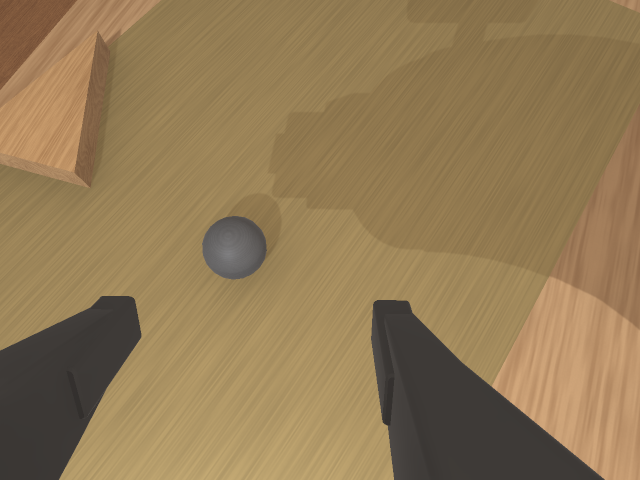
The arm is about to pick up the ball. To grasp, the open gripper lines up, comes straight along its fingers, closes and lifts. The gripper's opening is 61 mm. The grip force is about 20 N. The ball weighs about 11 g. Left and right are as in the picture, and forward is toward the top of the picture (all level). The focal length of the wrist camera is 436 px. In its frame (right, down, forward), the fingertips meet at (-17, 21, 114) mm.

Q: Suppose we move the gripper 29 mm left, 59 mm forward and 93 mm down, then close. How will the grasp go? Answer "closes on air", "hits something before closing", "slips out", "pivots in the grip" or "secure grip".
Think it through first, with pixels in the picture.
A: Open fingertips: (174, 242) and (292, 244)
Their height above the table: 21 mm
Way in: clear.
The fingers overlap it by 14 mm from their tips.
Width at the pads: 31 mm
Once gripped, the pads press on it about 15° from head-on.
Weight: about 11 g
Center of mass: (234, 247)
The pads can hold that.
Answer: secure grip

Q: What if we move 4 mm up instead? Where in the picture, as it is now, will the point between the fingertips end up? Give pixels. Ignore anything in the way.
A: (252, 316)

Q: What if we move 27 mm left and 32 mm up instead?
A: (88, 284)

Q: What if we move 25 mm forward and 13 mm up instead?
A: (252, 212)

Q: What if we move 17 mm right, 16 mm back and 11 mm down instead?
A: (322, 385)

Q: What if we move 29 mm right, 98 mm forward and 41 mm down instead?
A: (349, 113)

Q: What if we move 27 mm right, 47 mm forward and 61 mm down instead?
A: (346, 241)

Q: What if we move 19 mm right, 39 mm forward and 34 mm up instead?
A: (324, 113)

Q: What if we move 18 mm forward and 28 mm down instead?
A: (270, 285)
